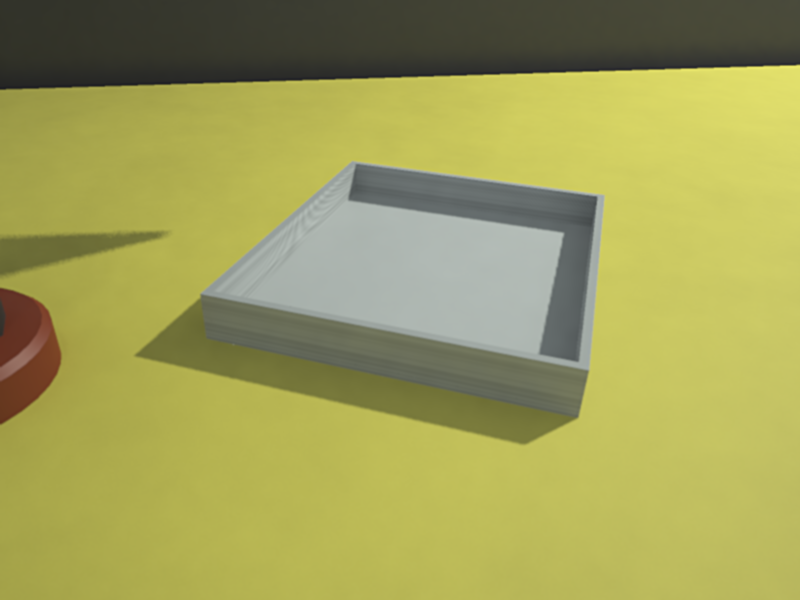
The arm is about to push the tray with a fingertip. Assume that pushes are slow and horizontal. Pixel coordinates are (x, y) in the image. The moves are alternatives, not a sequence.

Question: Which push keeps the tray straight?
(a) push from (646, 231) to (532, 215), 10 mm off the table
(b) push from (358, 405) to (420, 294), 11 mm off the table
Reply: (b)
